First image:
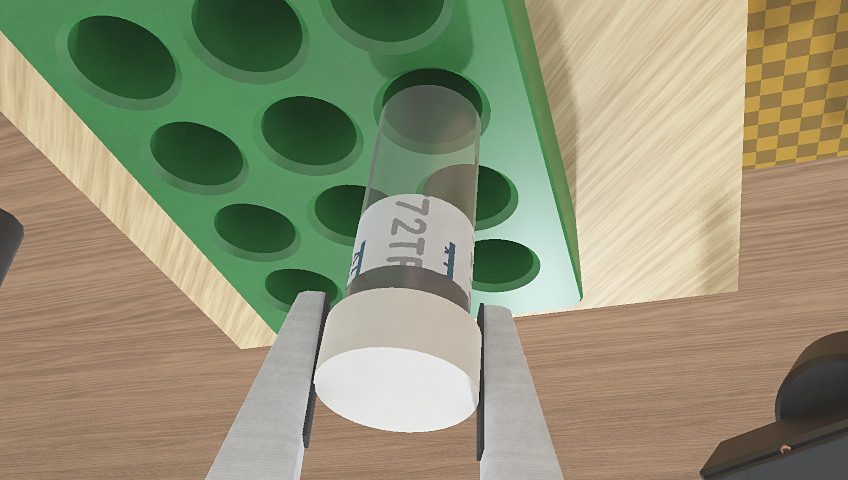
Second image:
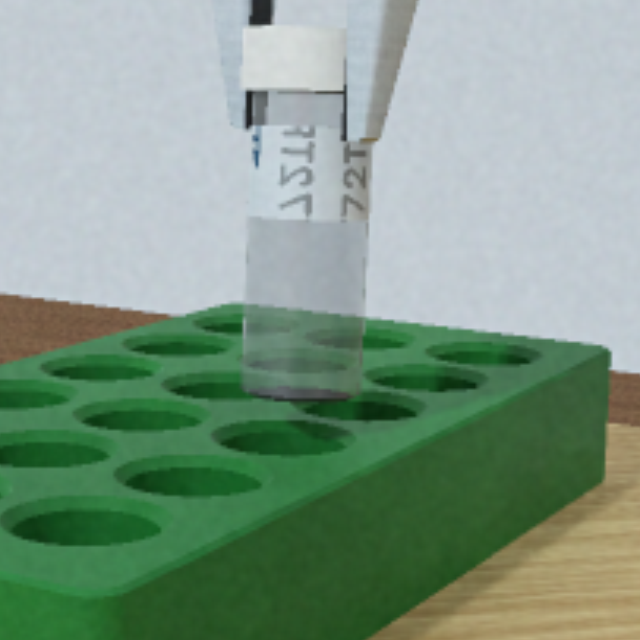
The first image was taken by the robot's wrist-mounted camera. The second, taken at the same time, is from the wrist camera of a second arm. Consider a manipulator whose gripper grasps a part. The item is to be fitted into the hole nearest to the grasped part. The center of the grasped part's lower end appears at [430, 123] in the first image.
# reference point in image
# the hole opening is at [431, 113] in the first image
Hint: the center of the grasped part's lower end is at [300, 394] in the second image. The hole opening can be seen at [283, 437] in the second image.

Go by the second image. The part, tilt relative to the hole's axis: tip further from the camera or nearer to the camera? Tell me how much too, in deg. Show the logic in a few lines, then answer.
If it were straight, the part would be seen about 77° from end-on
It's seen about 81° from end-on
Its rear end leans 81 - 77 = 4° further from the camera, so its tip points nearer to the camera
Final answer: 4° nearer

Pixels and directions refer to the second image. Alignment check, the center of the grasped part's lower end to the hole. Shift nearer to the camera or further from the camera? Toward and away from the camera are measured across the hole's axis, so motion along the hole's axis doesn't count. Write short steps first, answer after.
The second image: tip at [300, 394], hole at [283, 437]
The first image: tip at [430, 123], hole at [431, 113]
Let g be the gap along the axis, d the offset away from the second image's camera, and s the offset to the right in the second image
s ≈ 3.1 mm
In the second image it looks 8.3 mm out along the axis: 0.97 g + 0.25 d = 8.3
In the first image it looks -0.1 mm across the axis (right is positive): -0.75 d + 0.67 s = -0.1
Solving: g = 7.8 mm, d = 2.9 mm
Final answer: Nearer

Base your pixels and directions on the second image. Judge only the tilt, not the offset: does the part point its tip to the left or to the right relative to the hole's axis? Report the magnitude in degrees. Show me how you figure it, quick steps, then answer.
Tip at [300, 394]
50 mm back along its center line: [312, 137]
If it were straight, that would be at [306, 137]
The difference has a component of 5.9 px to the right
At about 5.27 px/mm, that's 5.9 / 5.27 = 1.1 mm
Its rear end leans asin(1.1 / 50) = 1° that way, so its tip points to the left
Final answer: 1° left
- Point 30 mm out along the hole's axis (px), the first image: [425, 209]
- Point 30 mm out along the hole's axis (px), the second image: [286, 284]
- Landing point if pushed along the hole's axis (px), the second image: [299, 433]
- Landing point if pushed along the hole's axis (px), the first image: [432, 100]
